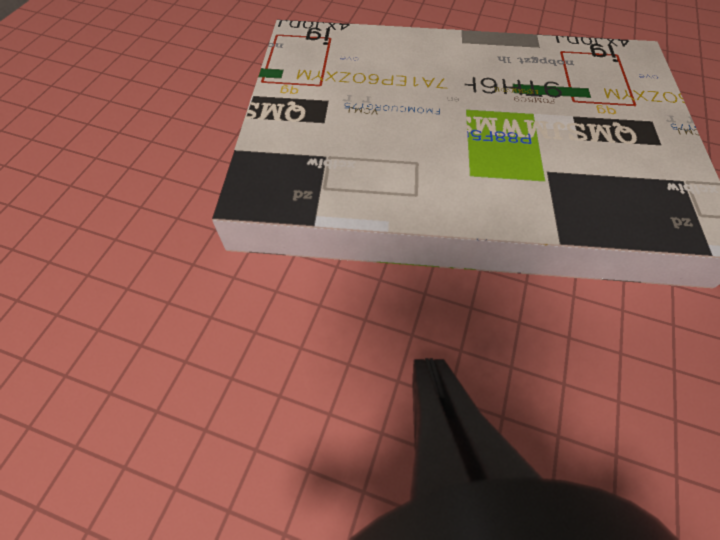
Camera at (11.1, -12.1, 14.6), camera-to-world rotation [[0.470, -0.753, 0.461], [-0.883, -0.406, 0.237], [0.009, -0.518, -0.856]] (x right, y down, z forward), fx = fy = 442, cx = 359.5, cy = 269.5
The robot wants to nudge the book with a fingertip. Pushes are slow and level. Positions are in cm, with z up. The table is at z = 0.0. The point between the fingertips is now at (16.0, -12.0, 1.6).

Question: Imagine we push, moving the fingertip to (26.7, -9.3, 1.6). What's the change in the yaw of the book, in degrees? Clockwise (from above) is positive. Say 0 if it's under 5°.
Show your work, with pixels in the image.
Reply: The push goes from (428, 370) to (470, 126).
In the image, it goes mostly up.
The center of mass is at (464, 135). Projected to the push's height, it's at (467, 125).
The push's line passes through the center of mass.
Pushing up, through the center of mass, slides it with almost no turn.
Answer: 0
